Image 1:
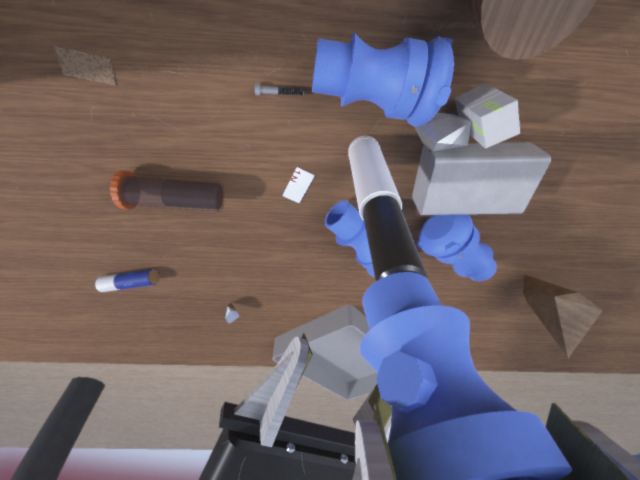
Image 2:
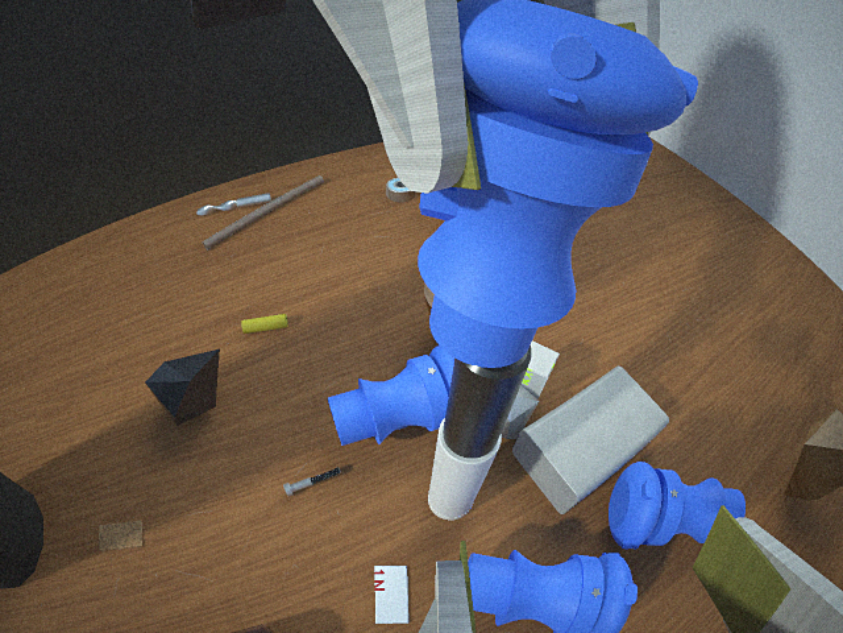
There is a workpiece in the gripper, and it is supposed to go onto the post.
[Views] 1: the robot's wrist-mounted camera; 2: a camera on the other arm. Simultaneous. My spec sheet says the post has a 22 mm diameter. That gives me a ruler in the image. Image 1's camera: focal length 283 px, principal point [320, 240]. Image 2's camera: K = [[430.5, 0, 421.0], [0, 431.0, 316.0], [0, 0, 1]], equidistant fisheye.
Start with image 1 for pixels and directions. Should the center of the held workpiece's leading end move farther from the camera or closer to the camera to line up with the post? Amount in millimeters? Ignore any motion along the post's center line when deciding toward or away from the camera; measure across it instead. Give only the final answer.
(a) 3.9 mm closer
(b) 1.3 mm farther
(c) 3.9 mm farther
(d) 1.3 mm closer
c
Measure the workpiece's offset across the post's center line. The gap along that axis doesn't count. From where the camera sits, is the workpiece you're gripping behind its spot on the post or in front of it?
In front
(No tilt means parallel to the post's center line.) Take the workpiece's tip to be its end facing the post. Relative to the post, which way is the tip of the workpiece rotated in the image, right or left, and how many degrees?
Left, 6 degrees
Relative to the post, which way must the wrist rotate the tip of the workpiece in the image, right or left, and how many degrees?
Right, 6 degrees
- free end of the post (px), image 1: [402, 285]
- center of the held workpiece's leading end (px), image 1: [396, 295]
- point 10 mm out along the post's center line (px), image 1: [407, 304]
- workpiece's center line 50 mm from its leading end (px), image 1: [454, 439]
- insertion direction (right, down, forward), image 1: [0.00, -0.65, 0.76]
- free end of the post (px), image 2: [495, 344]
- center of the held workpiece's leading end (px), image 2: [480, 327]
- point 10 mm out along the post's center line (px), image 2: [501, 321]
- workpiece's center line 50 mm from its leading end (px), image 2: [532, 154]
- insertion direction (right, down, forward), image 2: [-0.03, 0.66, 0.75]
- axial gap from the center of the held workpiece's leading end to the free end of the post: 7.5 mm
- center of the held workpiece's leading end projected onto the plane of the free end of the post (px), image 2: [477, 344]
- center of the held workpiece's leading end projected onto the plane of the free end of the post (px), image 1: [392, 281]
